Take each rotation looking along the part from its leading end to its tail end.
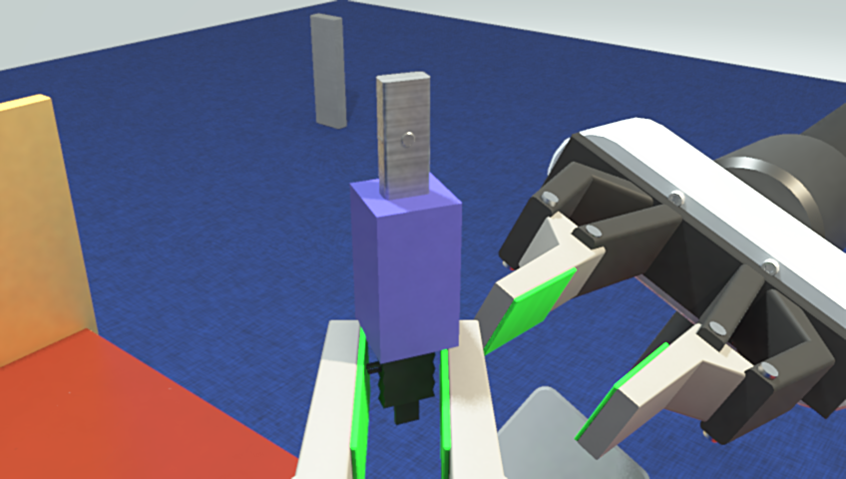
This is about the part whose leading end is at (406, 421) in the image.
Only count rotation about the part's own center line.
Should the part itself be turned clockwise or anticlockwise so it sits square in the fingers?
Anticlockwise
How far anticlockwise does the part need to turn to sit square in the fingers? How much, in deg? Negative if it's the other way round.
21
